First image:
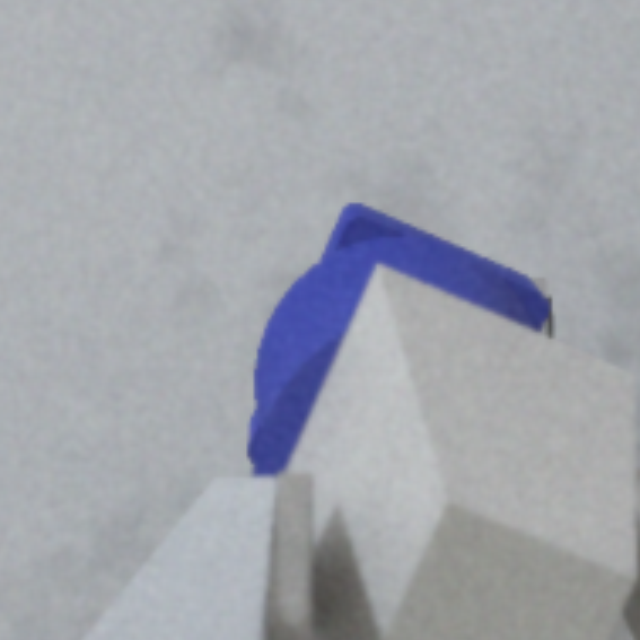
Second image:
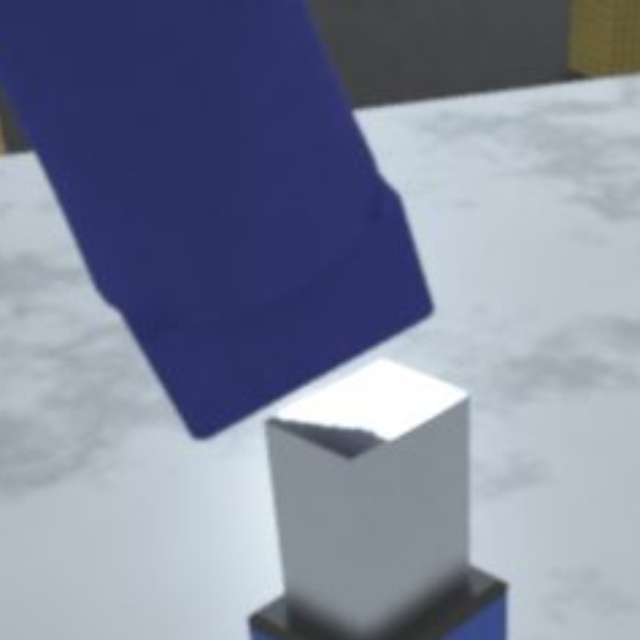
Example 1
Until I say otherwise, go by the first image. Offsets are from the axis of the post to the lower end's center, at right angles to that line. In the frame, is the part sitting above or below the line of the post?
Below

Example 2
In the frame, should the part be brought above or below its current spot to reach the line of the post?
Above

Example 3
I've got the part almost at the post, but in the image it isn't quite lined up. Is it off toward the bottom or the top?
bottom

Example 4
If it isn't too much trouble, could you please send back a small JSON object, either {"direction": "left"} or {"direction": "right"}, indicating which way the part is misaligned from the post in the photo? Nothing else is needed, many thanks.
{"direction": "left"}

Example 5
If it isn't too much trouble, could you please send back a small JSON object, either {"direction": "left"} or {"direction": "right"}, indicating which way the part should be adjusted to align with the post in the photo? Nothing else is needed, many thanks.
{"direction": "right"}

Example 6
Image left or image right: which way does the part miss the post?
Image left

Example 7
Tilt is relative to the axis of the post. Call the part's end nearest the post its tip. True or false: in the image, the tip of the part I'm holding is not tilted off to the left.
False

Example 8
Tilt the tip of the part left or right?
Right

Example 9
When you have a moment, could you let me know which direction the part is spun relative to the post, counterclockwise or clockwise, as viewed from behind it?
Clockwise

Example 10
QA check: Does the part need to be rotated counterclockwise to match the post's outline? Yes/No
Yes

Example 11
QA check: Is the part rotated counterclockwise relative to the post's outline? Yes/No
No

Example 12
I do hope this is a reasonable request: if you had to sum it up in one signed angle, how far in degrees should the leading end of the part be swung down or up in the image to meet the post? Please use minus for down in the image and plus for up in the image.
-21°

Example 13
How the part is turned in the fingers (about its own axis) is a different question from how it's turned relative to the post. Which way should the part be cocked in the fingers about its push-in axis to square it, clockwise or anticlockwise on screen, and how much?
anticlockwise, 24°
